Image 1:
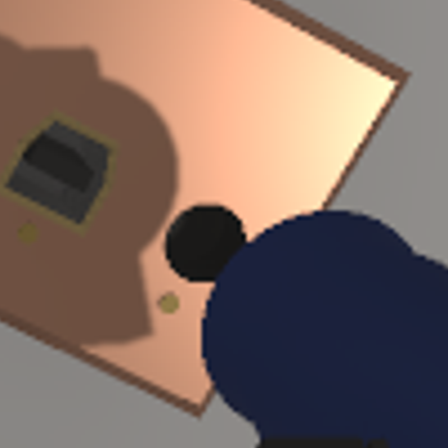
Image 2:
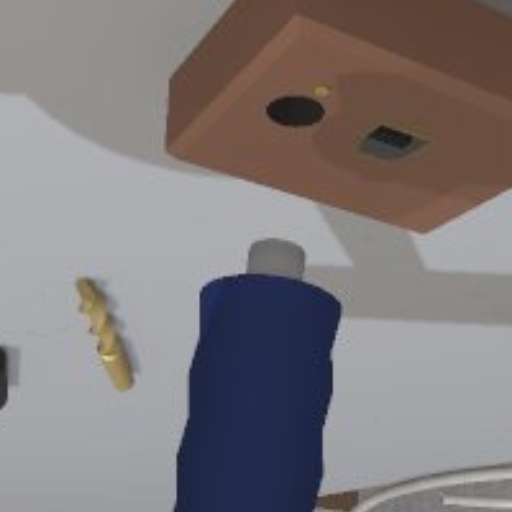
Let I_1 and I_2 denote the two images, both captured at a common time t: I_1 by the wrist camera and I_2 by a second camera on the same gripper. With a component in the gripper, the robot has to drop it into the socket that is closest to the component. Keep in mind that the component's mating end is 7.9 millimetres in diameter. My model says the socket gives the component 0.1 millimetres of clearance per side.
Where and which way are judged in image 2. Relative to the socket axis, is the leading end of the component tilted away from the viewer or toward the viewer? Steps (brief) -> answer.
If it were straight, the component would be seen about 67° from end-on
It's seen about 65° from end-on
Its rear end leans 67 - 65 = 2° toward the viewer, so its leading end points away from the viewer
So: Away
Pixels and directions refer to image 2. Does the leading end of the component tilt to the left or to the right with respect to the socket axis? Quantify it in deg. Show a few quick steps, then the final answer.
Leading end at [277, 250]
30 mm back along its center line: [250, 461]
If it were straight, that would be at [266, 464]
The difference has a component of 15.8 px to the left
At about 7.5 px/mm, that's 15.8 / 7.5 = 2.1 mm
Its rear end leans asin(2.1 / 30) = 4° that way, so its leading end points to the right
So: 4° right
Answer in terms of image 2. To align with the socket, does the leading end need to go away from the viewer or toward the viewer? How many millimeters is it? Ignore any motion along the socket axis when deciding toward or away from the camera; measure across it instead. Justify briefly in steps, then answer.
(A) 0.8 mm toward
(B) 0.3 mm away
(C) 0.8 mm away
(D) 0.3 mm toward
Image 2: leading end at [277, 250], socket at [295, 112]
Image 1: leading end at [280, 293], socket at [205, 243]
Let g be the gap along the axis, d the offset away from image 2's camera, and s the offset to the right in image 2
s ≈ -1.5 mm
In image 2 it looks 17.8 mm out along the axis: 0.86 g + 0.5 d = 17.8
In image 1 it looks 7.7 mm out along the axis: 0.36 g - 0.68 d - 0.64 s = 7.7
Solving: g = 20.2 mm, d = 0.8 mm
So: A
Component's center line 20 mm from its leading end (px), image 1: [376, 378]
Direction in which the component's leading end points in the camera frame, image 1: [-0.14, -0.38, 0.92]
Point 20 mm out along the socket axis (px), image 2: [288, 248]
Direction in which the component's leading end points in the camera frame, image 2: [0.13, -0.98, 0.17]
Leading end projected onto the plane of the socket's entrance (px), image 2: [284, 114]
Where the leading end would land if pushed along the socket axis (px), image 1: [220, 234]
